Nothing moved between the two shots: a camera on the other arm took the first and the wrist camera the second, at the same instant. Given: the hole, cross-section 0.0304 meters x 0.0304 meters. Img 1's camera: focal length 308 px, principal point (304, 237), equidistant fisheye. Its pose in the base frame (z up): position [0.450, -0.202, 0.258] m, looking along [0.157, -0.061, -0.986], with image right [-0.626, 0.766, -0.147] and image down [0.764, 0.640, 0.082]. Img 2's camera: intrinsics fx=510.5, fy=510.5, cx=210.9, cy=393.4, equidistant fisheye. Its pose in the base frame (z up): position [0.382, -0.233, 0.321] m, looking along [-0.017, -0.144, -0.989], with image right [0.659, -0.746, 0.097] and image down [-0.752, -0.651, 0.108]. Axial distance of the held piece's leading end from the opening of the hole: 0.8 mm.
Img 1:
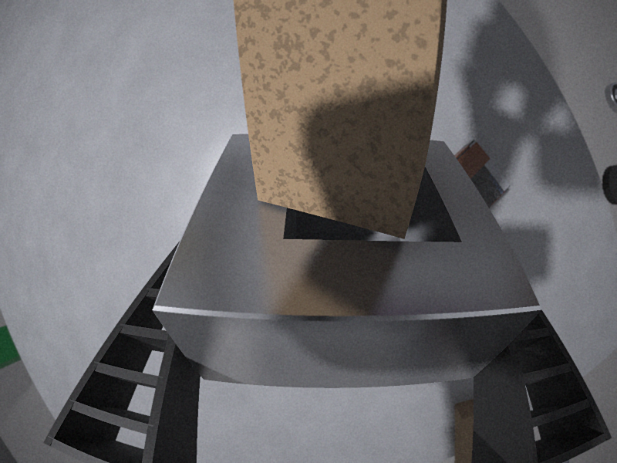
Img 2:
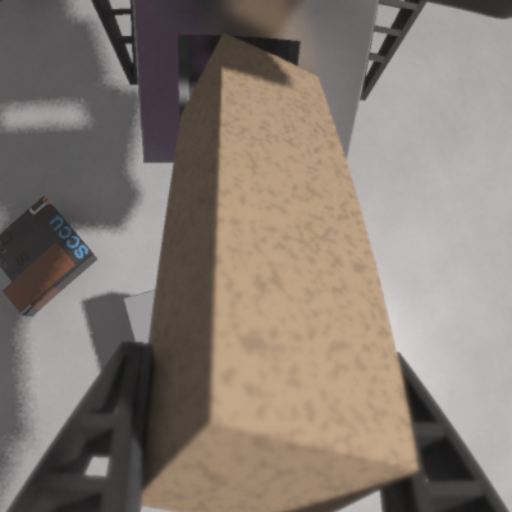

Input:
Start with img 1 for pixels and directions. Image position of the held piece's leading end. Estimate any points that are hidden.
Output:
(351, 179)
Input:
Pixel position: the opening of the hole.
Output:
(366, 186)
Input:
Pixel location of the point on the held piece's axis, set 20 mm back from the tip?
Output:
(355, 79)
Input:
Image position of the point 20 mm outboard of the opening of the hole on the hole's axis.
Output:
(378, 88)
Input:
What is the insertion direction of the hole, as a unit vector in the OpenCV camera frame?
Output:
[0.00, 0.72, 0.69]
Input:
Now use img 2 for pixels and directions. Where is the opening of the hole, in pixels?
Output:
(236, 88)
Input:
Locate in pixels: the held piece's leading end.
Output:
(248, 94)
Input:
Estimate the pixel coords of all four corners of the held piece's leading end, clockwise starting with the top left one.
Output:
(223, 32), (317, 76), (268, 150), (181, 115)
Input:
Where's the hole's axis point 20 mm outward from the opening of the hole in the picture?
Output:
(235, 120)
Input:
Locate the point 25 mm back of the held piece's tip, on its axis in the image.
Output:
(251, 139)
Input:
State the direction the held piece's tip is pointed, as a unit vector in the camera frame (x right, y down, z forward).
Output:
[0.03, -0.85, 0.52]
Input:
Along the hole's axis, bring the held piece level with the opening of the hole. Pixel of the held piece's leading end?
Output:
(248, 93)
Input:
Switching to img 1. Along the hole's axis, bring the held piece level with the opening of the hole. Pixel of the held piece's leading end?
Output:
(350, 182)
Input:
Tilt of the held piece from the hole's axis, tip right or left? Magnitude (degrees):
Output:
right, 2.0°
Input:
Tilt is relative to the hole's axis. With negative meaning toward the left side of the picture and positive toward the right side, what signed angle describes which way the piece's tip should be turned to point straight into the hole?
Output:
-2.0°
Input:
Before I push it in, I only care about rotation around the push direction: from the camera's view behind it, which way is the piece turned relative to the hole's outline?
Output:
Clockwise
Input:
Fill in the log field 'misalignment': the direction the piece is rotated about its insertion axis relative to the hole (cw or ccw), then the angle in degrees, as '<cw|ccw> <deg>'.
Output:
cw 23.5
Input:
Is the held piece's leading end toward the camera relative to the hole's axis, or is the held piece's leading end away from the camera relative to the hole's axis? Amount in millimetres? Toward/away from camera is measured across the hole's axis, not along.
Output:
away, 0.7 mm
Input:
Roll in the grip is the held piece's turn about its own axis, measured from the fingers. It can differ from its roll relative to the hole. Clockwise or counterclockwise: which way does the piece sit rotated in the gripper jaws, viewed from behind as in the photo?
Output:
Clockwise
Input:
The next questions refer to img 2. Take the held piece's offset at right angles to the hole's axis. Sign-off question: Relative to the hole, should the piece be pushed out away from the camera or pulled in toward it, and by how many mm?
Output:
In toward the camera, 1.4 mm
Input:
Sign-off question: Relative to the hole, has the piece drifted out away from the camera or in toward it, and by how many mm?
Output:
Out away from the camera, 1.4 mm
